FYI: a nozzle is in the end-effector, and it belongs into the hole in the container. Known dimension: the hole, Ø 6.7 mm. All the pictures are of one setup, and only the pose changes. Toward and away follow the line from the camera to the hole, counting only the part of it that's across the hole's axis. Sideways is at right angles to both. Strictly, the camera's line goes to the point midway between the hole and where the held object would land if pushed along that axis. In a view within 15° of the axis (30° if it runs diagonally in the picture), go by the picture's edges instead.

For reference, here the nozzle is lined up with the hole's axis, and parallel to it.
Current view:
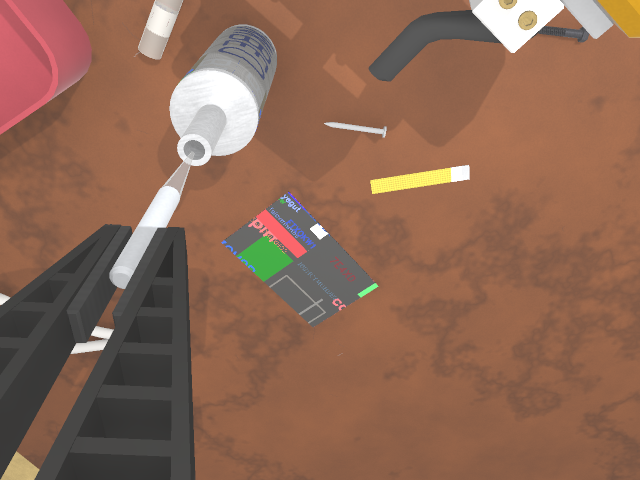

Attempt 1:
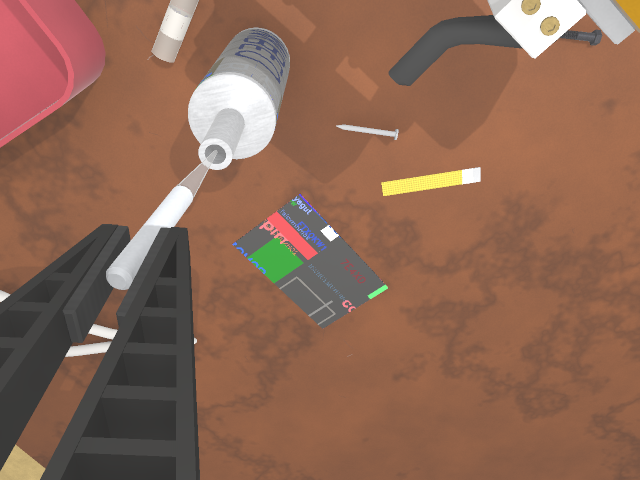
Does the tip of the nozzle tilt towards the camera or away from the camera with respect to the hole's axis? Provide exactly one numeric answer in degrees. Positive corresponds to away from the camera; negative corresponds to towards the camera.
-4
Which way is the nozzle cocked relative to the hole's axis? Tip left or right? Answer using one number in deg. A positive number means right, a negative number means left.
6
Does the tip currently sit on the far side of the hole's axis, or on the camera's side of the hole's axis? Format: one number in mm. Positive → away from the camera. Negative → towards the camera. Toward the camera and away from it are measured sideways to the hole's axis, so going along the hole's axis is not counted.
-2.4

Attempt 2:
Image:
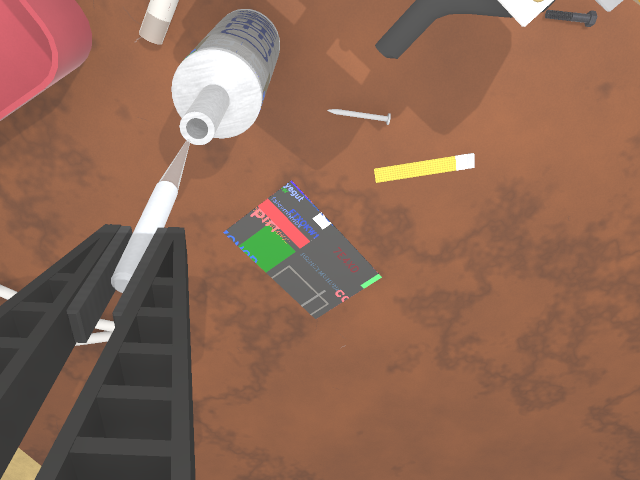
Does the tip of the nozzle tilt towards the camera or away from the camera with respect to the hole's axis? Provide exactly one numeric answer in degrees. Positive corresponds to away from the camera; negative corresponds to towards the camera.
-4
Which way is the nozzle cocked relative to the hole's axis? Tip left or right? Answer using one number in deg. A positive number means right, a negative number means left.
-3
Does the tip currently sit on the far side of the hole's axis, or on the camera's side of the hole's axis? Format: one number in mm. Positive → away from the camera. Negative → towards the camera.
3.8

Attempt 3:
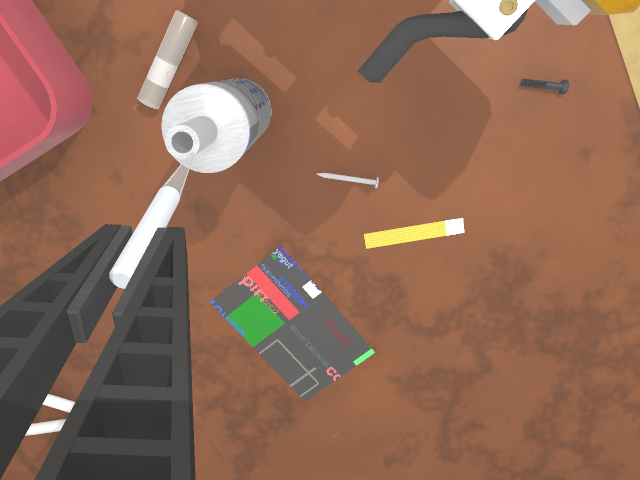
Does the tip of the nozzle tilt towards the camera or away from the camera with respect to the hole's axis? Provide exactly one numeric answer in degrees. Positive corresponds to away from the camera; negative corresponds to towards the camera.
-7
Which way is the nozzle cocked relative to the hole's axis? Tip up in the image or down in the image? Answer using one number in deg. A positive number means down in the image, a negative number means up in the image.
-12
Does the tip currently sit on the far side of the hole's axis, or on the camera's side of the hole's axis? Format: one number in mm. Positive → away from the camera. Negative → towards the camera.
-1.1

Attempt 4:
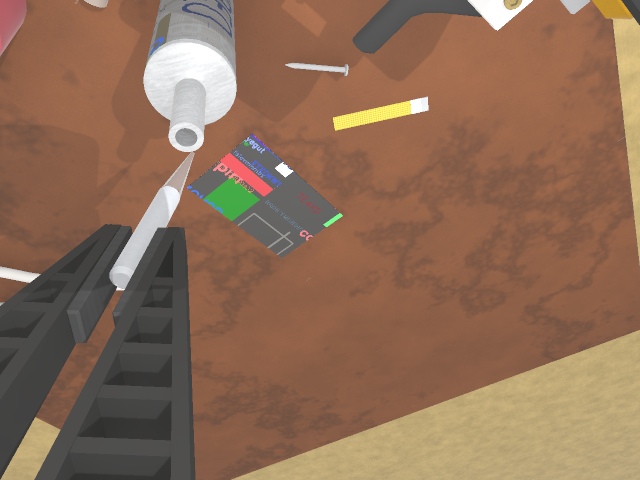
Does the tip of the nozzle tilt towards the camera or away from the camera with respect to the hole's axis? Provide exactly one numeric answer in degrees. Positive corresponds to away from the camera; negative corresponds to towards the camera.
9
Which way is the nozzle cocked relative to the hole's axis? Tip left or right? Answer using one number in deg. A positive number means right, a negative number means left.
11
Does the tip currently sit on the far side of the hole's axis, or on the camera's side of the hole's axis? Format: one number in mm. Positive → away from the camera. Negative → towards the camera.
2.4

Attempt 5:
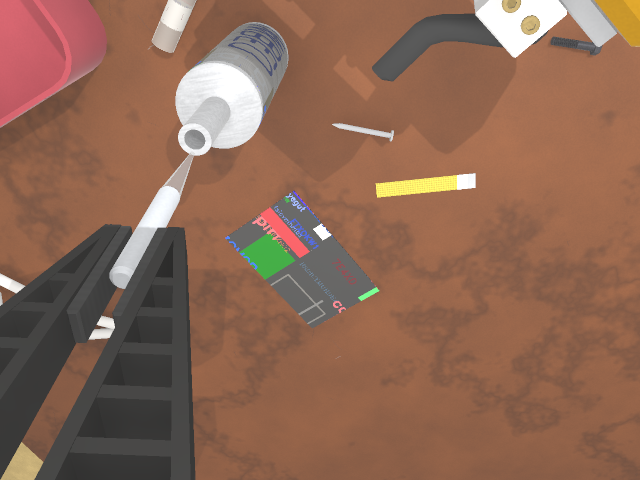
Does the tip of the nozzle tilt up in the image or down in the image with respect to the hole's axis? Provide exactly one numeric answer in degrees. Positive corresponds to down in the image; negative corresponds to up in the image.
-1
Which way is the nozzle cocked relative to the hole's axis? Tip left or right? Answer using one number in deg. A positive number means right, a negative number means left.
-3
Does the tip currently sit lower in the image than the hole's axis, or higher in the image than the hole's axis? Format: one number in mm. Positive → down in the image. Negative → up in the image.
2.2
